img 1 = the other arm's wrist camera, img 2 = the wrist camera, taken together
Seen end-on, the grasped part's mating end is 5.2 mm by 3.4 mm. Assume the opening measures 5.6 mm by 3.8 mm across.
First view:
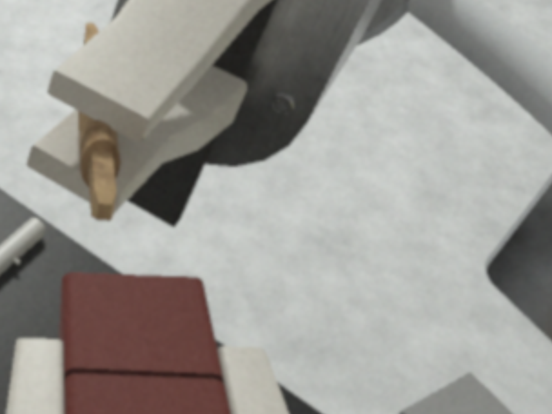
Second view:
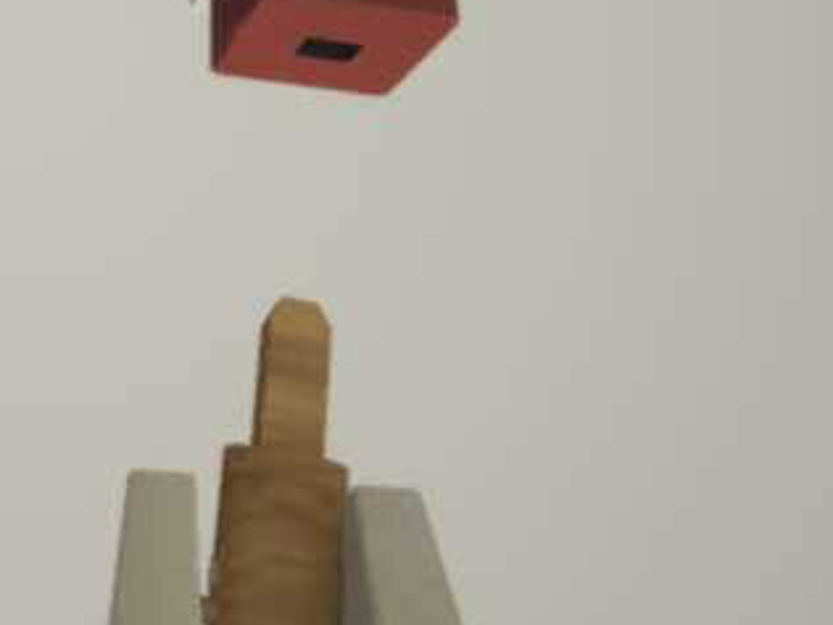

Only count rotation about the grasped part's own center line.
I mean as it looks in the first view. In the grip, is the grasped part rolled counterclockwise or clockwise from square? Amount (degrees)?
counterclockwise, 9°
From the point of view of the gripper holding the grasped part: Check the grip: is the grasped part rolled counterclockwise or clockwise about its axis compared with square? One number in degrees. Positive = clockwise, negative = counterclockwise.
9
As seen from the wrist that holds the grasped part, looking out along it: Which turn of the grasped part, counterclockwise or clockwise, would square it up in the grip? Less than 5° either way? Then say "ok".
counterclockwise
